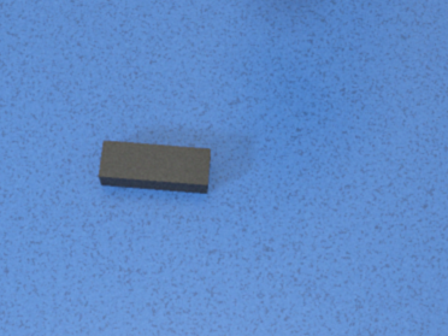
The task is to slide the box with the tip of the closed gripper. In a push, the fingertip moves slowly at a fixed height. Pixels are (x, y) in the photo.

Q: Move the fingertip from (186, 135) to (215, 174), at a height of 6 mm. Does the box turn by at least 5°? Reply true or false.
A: true
